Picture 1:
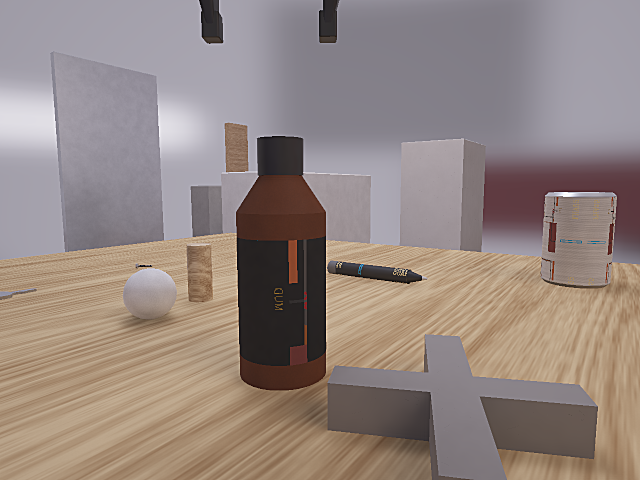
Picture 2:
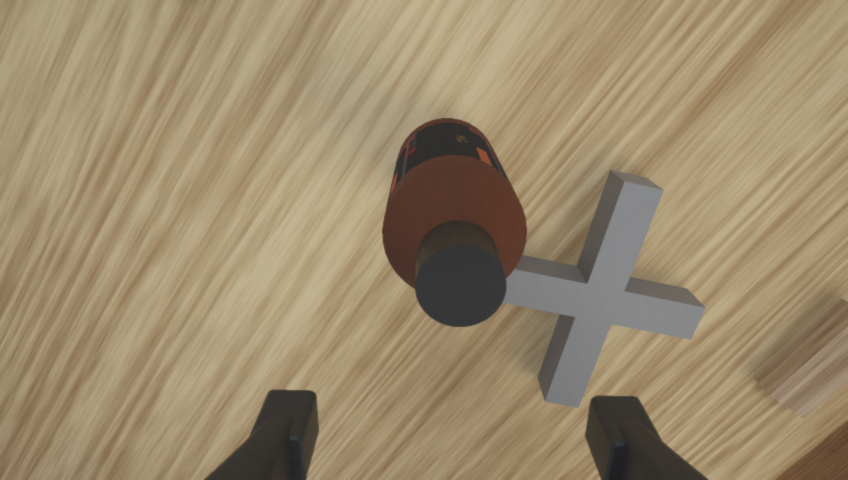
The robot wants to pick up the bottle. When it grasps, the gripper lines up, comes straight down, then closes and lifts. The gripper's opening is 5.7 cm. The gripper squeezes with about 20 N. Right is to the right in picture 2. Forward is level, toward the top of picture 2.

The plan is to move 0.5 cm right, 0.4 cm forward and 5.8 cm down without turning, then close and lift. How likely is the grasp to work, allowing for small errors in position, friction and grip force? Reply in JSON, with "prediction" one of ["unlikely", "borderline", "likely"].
{"prediction": "borderline"}
